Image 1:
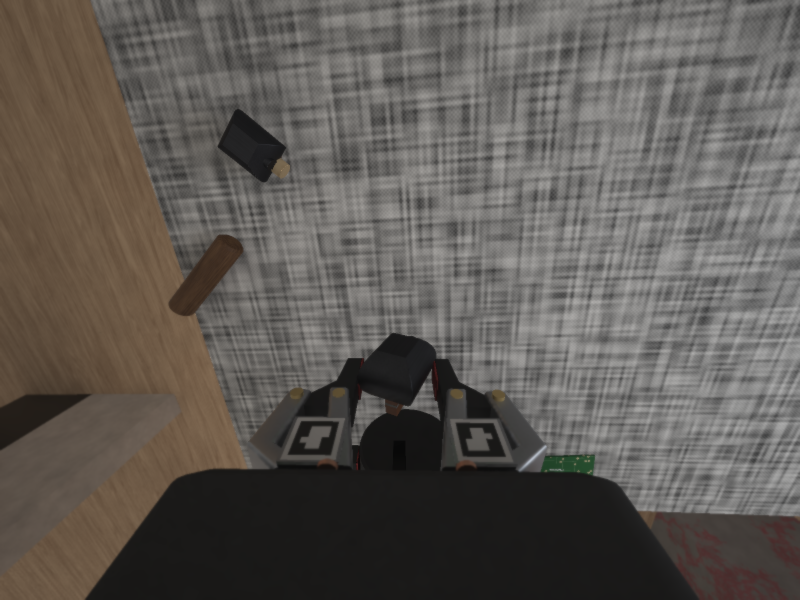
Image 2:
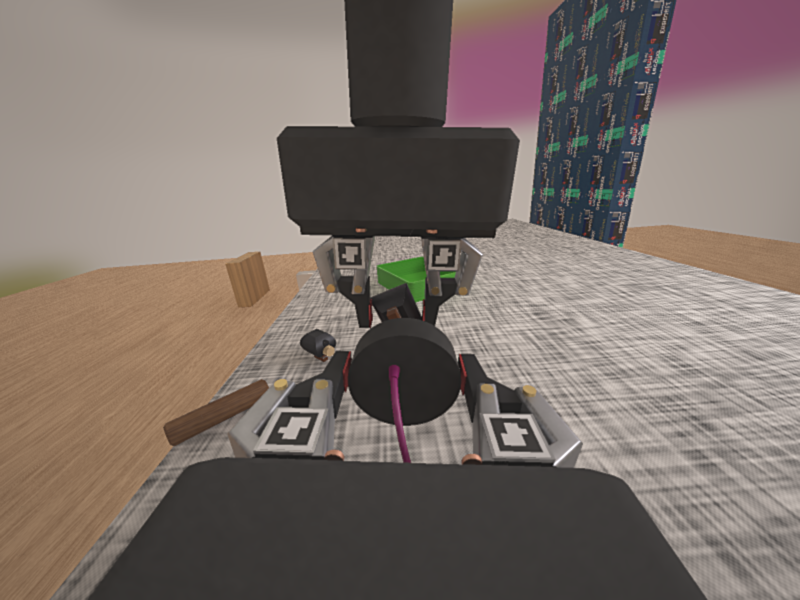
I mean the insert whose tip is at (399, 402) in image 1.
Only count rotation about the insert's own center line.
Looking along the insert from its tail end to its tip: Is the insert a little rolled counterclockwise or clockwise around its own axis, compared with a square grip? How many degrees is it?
Clockwise, 24°
